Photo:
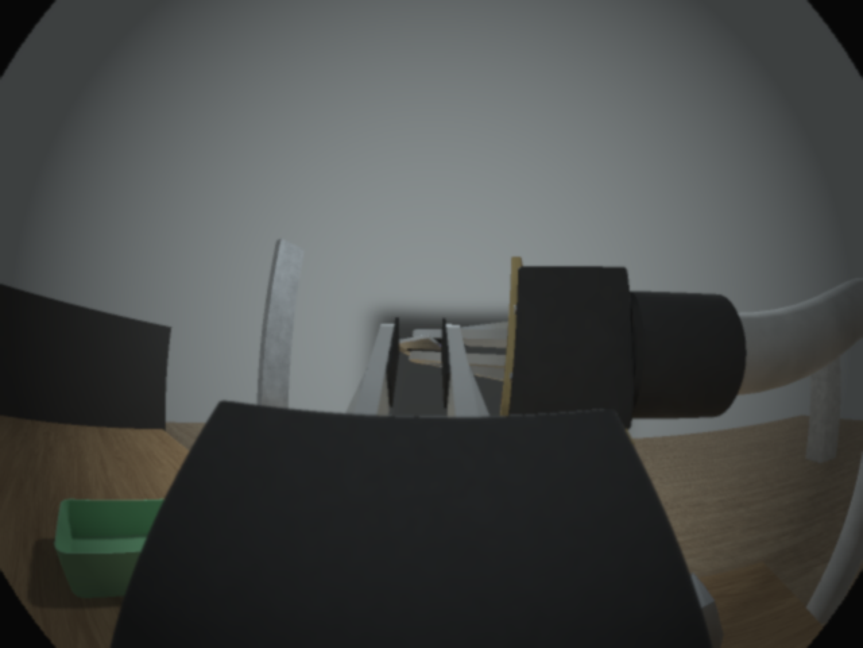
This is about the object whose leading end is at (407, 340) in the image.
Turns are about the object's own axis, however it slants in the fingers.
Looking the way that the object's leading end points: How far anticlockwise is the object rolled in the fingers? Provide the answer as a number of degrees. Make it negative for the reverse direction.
-13
